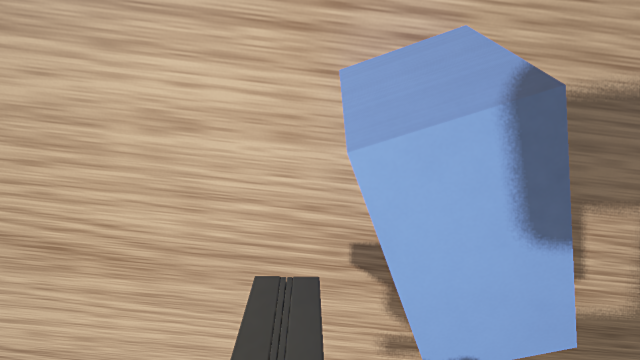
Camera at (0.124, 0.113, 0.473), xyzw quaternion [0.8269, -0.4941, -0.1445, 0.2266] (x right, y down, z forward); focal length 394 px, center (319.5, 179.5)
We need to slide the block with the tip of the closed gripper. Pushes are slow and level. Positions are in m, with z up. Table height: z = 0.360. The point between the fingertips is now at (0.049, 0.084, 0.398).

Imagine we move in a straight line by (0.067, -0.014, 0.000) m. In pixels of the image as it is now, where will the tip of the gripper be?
(501, 102)

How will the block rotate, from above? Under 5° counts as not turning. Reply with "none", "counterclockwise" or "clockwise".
clockwise

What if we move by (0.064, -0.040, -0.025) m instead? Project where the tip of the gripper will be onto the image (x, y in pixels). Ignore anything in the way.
(532, 122)

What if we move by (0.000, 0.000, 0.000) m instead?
(286, 289)
